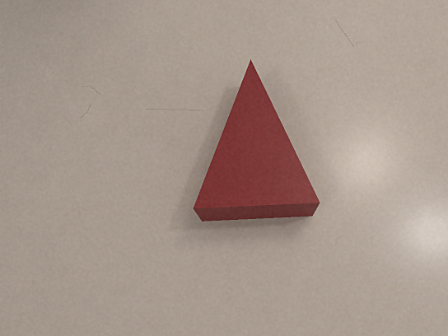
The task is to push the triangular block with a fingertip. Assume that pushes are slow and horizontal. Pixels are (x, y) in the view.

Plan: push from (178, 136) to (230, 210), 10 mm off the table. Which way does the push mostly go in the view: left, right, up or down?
down

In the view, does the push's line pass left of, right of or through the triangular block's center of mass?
Left of it

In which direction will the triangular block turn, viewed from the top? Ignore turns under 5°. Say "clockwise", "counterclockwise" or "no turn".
counterclockwise
